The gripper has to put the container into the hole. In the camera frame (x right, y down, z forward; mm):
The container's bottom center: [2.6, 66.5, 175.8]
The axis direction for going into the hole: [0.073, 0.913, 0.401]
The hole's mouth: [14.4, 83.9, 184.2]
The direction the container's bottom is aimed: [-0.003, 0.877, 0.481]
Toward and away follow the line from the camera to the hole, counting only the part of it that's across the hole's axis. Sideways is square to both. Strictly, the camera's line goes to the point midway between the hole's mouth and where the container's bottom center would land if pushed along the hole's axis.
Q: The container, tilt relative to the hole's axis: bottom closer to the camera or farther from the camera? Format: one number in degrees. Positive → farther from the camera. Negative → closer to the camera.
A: +5
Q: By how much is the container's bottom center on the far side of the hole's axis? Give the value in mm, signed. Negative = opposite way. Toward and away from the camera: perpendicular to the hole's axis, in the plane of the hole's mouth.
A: -1
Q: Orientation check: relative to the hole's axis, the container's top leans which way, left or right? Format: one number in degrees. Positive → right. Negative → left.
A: +4
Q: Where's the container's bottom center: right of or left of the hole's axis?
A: Left
